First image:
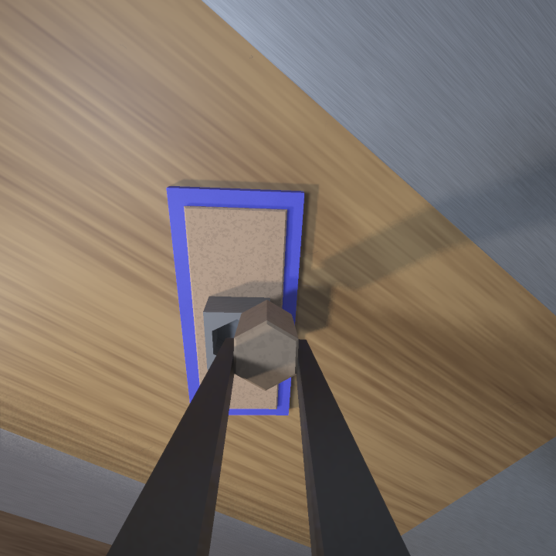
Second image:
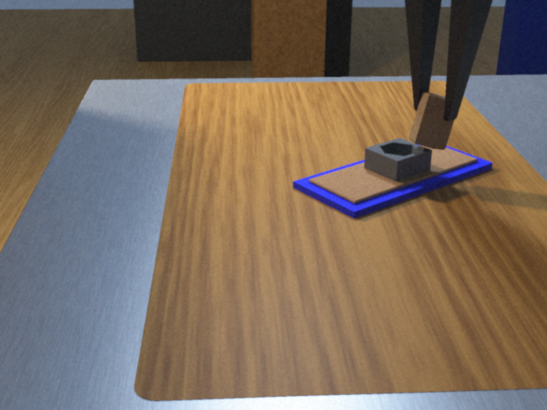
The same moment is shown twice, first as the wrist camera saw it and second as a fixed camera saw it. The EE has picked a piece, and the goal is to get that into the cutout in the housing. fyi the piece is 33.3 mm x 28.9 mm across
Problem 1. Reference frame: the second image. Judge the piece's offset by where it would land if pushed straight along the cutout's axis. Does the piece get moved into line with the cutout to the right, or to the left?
left
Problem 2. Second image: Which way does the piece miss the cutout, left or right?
right
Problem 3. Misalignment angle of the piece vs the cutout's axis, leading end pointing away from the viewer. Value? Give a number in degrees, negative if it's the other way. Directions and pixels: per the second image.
-13
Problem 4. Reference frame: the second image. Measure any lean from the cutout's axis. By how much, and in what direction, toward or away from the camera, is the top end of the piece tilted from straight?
13° away from the camera
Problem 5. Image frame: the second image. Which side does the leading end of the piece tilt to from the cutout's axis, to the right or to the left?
Left
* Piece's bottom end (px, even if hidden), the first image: (266,327)
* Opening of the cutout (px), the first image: (237,343)
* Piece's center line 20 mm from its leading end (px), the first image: (266,338)
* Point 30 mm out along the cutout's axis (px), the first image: (231,378)
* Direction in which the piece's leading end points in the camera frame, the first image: [-0.05, -0.14, 0.99]
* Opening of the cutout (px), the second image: (398,149)
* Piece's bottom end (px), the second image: (426,144)
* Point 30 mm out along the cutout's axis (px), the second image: (401,116)
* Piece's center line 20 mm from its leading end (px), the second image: (433,123)
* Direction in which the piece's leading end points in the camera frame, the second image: [-0.24, 0.94, 0.25]
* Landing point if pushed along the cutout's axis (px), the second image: (425,150)
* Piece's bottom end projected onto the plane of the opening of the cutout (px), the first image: (266,321)
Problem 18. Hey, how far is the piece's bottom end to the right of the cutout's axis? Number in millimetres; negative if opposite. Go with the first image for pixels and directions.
+16.3
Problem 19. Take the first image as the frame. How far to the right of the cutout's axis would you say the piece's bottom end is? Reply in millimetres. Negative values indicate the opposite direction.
+16.3
